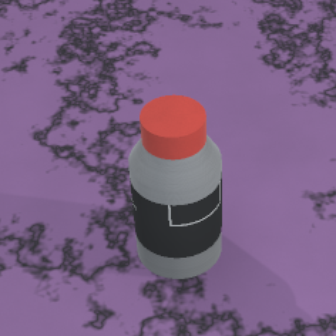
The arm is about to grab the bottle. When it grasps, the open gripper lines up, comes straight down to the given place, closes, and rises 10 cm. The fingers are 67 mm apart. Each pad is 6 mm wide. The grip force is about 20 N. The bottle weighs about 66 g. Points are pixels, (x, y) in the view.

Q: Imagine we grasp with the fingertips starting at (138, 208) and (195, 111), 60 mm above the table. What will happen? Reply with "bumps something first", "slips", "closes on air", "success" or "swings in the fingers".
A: success
